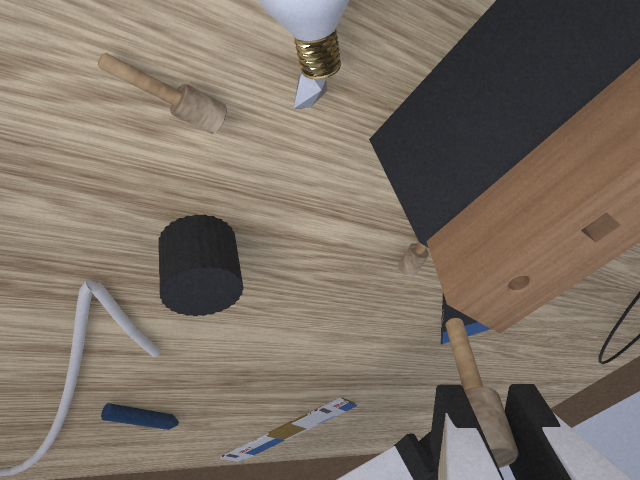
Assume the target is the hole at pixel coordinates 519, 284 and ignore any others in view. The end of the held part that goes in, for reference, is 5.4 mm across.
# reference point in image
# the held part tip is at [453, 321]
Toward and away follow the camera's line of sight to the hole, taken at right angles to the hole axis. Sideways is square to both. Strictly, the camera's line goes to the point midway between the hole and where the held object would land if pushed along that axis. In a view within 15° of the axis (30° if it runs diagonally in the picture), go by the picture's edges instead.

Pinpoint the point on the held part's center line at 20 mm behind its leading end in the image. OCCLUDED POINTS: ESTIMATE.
[469, 377]
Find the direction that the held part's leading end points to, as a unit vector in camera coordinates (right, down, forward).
[-0.02, -0.65, 0.76]
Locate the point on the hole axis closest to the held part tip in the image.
[523, 291]
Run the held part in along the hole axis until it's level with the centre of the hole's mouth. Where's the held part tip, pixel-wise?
[451, 314]
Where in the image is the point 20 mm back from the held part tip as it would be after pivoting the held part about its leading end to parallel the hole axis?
[472, 377]
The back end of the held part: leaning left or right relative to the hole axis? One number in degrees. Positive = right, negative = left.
-1
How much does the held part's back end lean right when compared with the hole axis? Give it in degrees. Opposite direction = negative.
-1
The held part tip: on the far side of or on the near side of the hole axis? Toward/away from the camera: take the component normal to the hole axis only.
Far side
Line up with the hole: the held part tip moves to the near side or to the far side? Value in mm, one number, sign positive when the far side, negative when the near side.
-3.2
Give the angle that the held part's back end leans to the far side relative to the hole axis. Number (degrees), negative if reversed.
-1
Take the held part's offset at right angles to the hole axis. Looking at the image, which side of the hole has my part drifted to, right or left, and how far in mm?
Left, 22.3 mm
